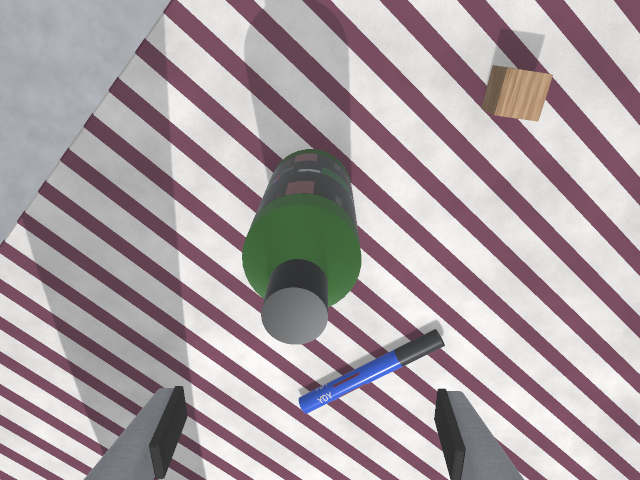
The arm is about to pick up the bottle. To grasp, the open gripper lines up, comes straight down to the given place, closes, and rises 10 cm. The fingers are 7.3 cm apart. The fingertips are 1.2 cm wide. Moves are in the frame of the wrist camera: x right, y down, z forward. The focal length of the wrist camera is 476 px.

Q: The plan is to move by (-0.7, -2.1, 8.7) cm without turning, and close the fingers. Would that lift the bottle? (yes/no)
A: yes
